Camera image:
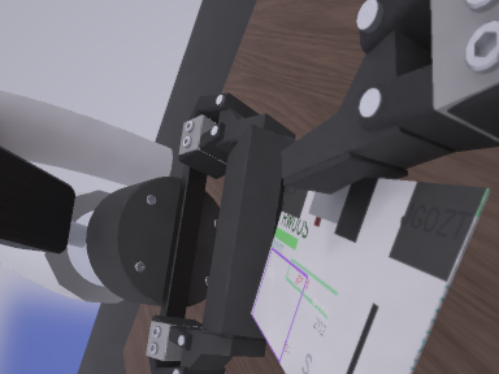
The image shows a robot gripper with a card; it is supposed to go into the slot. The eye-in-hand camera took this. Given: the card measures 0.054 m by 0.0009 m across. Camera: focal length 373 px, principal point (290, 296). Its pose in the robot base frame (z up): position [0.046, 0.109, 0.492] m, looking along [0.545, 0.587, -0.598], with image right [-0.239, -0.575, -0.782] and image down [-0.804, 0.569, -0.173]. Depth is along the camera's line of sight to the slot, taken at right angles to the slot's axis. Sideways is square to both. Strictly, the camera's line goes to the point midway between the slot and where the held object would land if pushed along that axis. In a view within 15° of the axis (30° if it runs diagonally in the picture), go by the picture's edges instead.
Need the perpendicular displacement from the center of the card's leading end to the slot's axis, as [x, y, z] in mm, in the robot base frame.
[2.9, -3.9, -5.6]
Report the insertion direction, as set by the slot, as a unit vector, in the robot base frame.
[0.59, 0.77, -0.24]
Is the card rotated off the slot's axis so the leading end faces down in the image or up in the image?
Up
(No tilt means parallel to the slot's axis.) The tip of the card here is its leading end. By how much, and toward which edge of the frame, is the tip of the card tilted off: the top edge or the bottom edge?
16° toward the top edge
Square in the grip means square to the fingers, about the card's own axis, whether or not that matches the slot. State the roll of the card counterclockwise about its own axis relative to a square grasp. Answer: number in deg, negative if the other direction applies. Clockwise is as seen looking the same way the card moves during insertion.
-14
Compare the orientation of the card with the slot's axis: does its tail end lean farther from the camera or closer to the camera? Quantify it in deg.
Closer, 12 degrees
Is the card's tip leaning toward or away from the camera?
It's leaning away from the camera.
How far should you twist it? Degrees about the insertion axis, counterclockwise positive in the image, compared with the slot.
+2
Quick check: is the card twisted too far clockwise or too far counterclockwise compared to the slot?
clockwise
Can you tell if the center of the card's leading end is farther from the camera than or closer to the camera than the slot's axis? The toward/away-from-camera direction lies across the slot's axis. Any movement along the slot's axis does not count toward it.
Closer
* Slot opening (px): (275, 242)
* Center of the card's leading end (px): (272, 245)
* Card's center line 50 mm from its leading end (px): (327, 288)
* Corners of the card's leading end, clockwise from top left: (292, 175), (294, 175), (254, 310), (251, 310)
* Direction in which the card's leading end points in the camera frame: [-0.31, -0.33, 0.89]
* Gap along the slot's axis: 14.1 mm
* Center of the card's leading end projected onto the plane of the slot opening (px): (259, 250)
